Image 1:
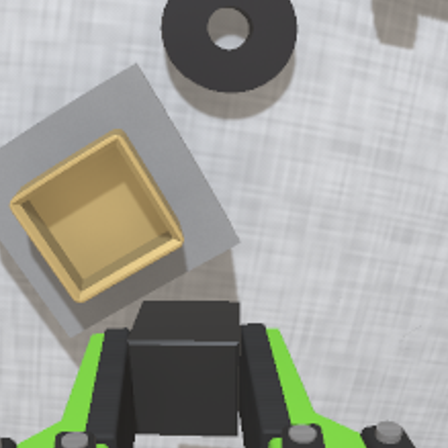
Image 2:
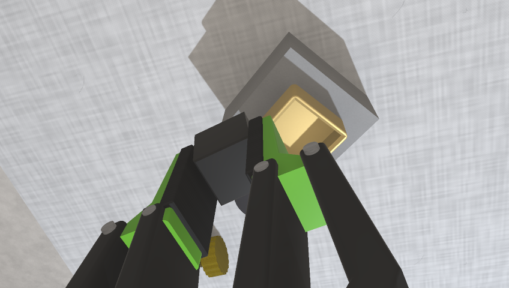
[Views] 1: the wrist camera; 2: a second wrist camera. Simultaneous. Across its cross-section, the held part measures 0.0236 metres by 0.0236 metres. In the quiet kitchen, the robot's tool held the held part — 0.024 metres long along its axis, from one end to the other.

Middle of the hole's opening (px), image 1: (96, 222)
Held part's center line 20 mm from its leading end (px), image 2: (234, 166)
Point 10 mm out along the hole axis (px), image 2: (299, 150)
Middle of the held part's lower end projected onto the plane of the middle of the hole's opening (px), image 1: (184, 300)
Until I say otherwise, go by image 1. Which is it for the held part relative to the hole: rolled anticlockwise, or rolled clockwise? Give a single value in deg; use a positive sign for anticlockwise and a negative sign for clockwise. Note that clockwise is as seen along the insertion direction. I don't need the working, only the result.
-28
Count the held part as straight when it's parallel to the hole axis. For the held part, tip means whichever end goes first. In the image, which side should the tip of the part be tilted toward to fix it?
Left
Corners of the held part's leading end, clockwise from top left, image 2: (196, 134), (243, 112), (264, 153), (220, 173)
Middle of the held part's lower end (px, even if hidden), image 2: (231, 144)
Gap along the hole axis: 2.89 cm
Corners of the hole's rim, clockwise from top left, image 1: (19, 206), (115, 146), (173, 240), (80, 294)
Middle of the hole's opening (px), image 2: (298, 140)
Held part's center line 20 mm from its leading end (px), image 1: (185, 382)
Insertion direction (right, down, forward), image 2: [0.05, -0.49, 0.87]
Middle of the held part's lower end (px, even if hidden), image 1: (192, 343)
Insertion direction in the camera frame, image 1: [-0.06, -0.49, 0.87]
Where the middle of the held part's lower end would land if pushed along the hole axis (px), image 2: (237, 116)
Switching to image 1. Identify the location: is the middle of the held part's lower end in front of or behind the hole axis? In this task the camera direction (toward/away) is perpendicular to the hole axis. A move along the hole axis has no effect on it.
Behind
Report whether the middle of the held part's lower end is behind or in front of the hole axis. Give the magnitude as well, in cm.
Behind, 2.43 cm
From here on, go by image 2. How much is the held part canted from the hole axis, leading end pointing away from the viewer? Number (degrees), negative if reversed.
3
